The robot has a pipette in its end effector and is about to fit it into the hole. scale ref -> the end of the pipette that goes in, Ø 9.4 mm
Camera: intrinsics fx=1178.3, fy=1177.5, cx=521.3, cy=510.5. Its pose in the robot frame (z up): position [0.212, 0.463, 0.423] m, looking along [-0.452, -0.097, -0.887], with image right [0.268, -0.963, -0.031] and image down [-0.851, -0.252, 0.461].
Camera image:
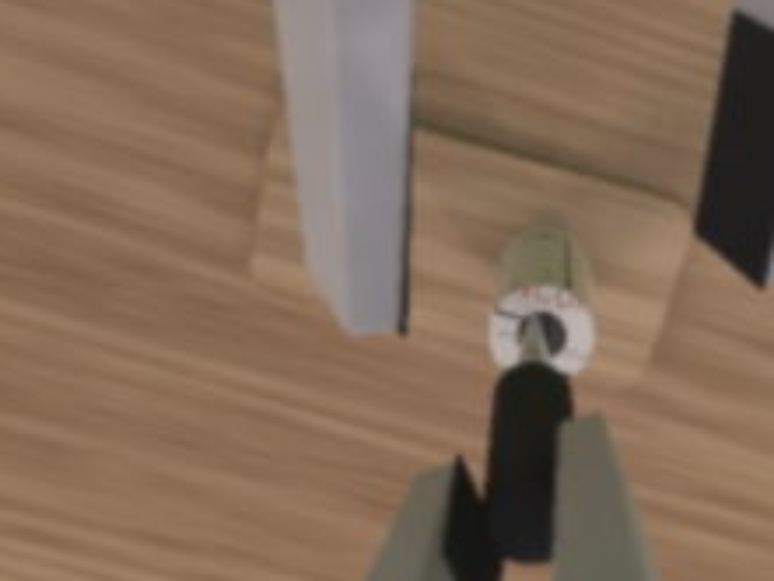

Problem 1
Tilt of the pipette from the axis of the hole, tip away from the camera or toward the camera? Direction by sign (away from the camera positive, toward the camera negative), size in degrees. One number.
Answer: -0.1
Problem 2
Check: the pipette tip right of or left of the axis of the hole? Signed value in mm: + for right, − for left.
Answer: -1.7
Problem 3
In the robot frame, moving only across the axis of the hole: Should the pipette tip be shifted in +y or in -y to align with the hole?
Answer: -y
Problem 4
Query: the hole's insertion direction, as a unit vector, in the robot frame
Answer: [0.00, 0.00, -1.00]
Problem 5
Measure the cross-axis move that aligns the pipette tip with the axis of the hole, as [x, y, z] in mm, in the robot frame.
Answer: [-3.3, -2.5, 0.0]
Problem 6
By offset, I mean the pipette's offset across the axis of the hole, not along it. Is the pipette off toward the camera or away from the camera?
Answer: toward the camera
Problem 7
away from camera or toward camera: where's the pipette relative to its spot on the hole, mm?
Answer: toward camera, 3.8 mm
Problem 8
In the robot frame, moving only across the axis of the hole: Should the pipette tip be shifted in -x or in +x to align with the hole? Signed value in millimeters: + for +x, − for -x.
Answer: -3.3
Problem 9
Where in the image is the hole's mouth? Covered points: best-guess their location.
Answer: [541, 336]
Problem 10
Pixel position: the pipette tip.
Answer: [534, 318]
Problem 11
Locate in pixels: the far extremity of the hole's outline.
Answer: [540, 360]
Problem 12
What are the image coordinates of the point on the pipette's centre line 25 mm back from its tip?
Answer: [533, 361]
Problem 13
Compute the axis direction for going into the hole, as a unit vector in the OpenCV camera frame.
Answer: [0.03, -0.46, 0.89]
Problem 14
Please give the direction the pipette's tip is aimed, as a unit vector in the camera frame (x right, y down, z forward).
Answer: [0.02, -0.46, 0.89]
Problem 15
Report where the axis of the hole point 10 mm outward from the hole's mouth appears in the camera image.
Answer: [540, 352]
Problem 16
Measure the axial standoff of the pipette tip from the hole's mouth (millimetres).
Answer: 0.2
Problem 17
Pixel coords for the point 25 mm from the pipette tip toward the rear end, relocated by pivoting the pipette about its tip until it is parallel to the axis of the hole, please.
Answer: [531, 360]
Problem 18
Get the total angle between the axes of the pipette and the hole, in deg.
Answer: 0.9
